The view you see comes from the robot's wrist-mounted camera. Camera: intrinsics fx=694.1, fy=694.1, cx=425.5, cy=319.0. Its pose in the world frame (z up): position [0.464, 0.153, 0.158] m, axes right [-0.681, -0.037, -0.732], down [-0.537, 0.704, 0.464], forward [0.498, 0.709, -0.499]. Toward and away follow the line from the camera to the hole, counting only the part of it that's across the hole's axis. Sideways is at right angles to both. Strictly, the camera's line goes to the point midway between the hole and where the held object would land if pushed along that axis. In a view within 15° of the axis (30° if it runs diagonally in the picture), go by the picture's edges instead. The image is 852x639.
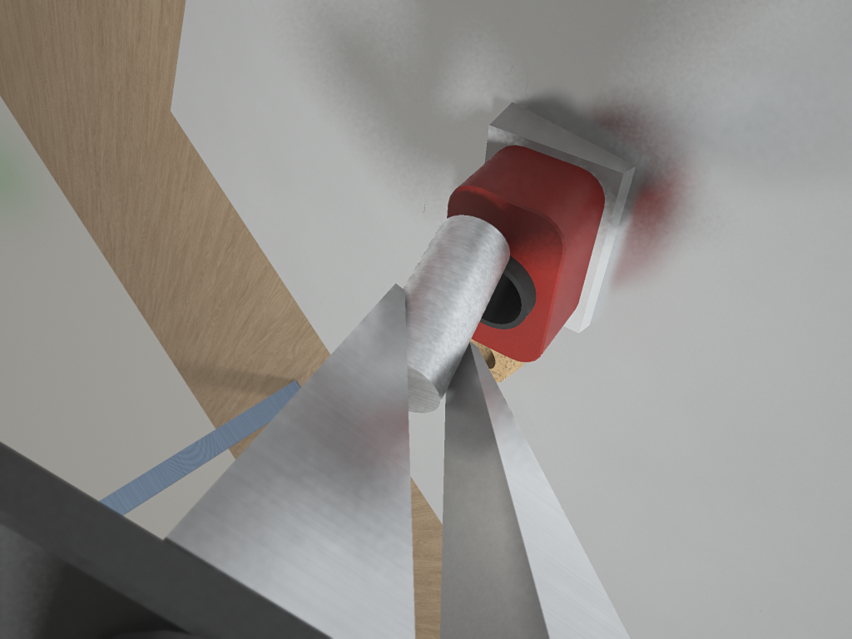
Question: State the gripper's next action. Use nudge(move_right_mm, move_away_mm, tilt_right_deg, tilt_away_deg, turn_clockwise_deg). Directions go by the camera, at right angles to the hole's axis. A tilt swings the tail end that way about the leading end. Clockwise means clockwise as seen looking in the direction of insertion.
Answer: nudge(12.7, 14.7, -13, -2, 0)
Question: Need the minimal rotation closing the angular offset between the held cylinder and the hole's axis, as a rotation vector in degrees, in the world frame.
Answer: [8, 10, 2]
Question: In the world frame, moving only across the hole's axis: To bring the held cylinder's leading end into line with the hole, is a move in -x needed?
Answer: Yes
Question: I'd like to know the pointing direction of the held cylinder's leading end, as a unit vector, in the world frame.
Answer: [0.40, -0.13, -0.91]
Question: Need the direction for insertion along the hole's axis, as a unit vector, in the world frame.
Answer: [0.23, 0.00, -0.97]
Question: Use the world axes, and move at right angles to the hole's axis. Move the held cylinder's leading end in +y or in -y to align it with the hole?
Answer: +y
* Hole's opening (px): [489, 294]
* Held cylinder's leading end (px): [473, 245]
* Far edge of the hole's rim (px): [472, 311]
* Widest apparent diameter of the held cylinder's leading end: 77 px
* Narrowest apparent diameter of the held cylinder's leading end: 51 px
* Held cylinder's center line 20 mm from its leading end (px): [445, 298]
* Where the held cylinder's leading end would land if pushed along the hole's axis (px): [481, 237]
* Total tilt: 12.9°
